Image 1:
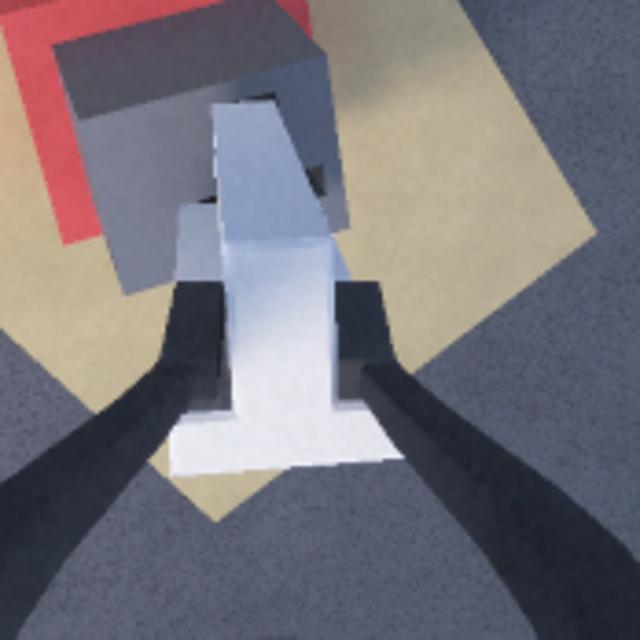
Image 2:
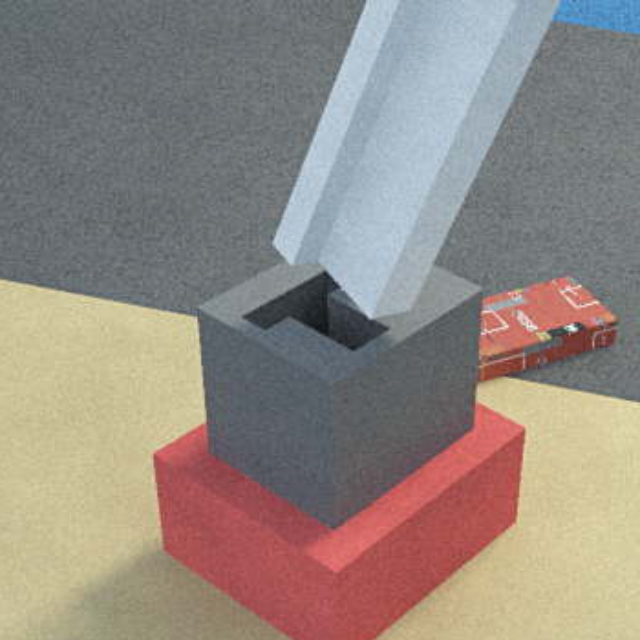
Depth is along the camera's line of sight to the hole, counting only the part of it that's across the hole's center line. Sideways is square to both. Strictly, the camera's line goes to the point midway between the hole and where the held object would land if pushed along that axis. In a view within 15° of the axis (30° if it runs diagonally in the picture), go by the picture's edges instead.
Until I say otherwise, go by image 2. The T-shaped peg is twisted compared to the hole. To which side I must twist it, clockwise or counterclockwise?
Counterclockwise

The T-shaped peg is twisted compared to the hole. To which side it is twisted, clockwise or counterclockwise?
Clockwise

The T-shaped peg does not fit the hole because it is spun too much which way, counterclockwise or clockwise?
clockwise

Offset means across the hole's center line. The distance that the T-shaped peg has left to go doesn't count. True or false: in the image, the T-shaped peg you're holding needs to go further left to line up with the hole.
True

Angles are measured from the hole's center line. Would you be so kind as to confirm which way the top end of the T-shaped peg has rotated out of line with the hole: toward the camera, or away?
Toward

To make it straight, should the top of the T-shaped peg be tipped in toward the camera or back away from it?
It should be tipped 4 degrees back away from the camera.

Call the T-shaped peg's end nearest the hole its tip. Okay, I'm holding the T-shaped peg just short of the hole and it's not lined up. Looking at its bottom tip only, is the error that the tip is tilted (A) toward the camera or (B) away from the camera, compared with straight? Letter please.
B

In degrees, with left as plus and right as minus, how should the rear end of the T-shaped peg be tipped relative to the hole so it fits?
+19°
